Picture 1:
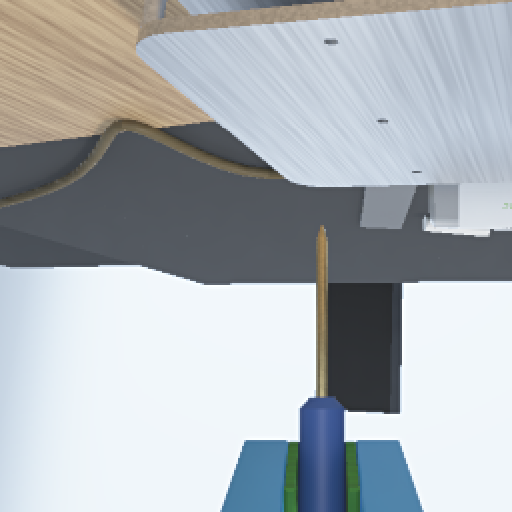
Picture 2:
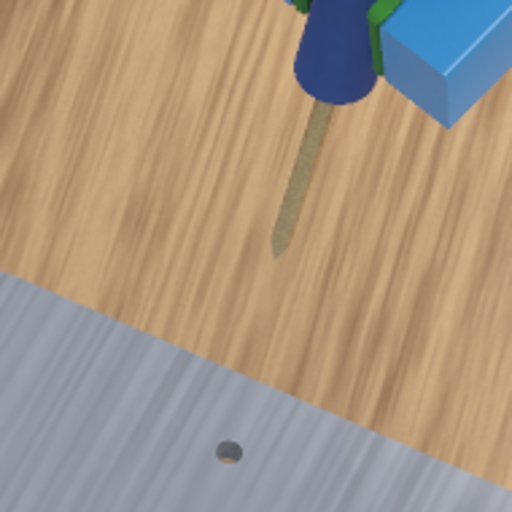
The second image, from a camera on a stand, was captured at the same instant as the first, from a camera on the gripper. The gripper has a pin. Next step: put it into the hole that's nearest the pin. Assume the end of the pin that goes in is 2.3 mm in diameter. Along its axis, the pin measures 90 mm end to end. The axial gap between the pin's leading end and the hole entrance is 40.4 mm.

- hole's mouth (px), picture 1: [331, 41]
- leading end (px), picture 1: [321, 224]
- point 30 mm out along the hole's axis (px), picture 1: [324, 174]
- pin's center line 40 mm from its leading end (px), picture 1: [321, 441]
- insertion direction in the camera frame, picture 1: [0.05, -0.93, 0.35]
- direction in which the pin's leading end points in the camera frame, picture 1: [0.00, -0.93, 0.36]
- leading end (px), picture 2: [274, 258]
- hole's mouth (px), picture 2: [228, 452]
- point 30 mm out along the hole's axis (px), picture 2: [262, 310]
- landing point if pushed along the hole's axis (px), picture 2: [228, 453]
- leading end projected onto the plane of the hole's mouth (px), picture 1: [331, 42]
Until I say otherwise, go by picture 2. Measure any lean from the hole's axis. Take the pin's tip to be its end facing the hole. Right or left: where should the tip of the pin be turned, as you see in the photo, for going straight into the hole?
right
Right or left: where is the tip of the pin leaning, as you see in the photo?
left
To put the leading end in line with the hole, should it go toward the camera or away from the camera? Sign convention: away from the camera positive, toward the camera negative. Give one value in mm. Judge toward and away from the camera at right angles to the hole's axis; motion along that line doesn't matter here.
0.2
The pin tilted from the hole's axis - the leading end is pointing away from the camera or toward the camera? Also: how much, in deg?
away, 1.4°
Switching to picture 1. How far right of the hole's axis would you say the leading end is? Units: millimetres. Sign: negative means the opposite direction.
0.1
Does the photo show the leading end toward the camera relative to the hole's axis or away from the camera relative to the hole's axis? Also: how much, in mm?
away, 0.2 mm
